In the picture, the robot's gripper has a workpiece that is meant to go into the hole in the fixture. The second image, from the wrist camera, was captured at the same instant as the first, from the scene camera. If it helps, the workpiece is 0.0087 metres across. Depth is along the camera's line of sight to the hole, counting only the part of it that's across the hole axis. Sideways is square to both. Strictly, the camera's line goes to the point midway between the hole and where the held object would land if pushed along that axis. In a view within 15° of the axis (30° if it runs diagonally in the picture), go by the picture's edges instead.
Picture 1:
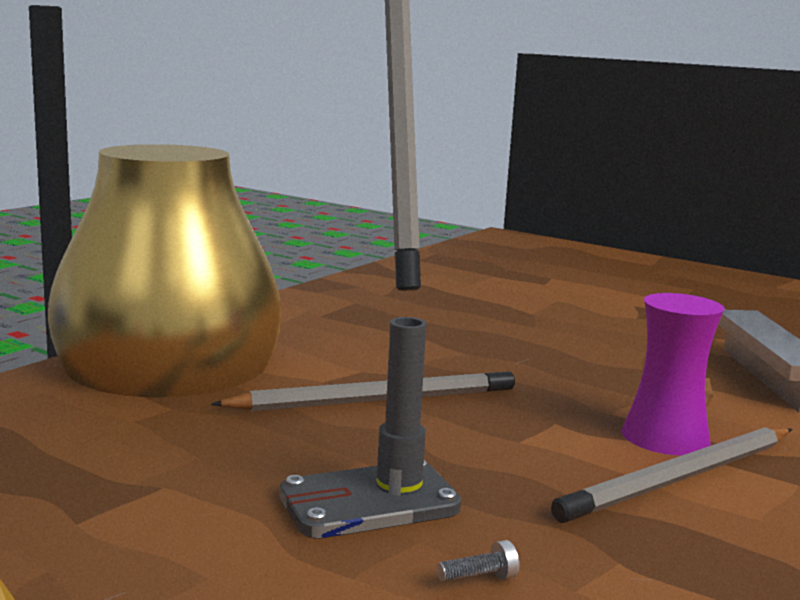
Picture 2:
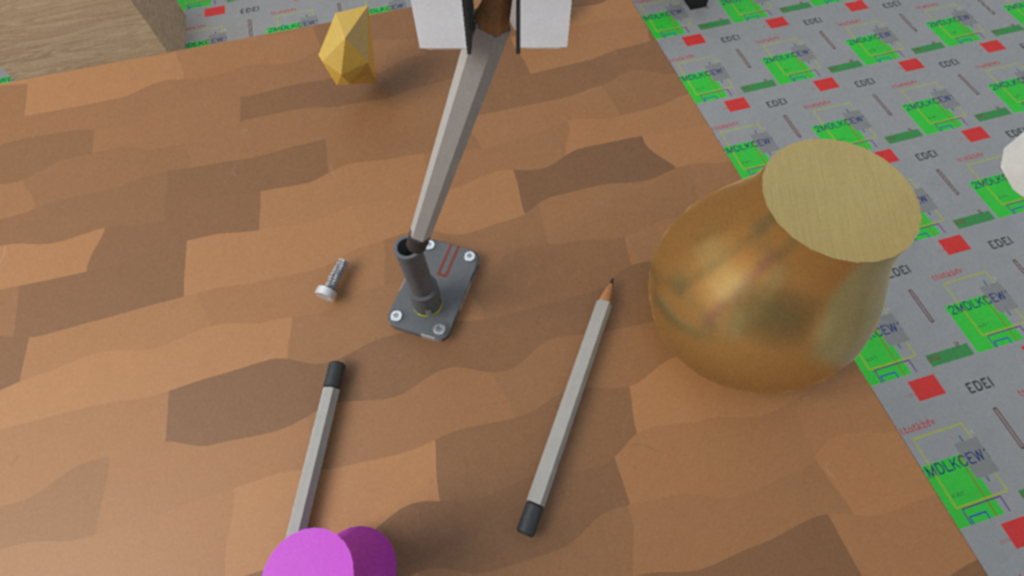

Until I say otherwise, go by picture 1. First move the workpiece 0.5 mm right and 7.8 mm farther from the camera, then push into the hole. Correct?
Not yet. That move goes the wrong way. Tilt the workpiece's upper end 5° right and 19° closer to the camera, pivoting on its bottom. Shift the workpiece 0.5 mm right and 7.8 mm closer to the camera. Then slide it straight in.
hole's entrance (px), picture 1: [408, 322]
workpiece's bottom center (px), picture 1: [408, 290]
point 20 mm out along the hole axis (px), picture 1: [411, 264]
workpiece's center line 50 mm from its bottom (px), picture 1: [402, 145]
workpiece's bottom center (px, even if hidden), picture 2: [416, 245]
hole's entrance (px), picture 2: [407, 246]
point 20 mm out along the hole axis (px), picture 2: [397, 221]
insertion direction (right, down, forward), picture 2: [0.01, 0.45, 0.89]
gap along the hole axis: 9.1 mm
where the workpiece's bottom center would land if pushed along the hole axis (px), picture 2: [420, 256]
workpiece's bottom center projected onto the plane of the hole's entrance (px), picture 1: [407, 315]
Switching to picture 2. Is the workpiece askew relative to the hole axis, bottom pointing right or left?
left
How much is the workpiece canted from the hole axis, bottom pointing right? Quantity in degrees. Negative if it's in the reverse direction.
-13
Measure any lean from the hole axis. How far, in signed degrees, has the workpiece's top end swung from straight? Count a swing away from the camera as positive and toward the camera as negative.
-15°
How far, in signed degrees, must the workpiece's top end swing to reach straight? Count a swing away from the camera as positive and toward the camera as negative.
+15°
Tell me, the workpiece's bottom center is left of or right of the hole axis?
right
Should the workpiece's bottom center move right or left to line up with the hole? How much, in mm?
left, 4.0 mm
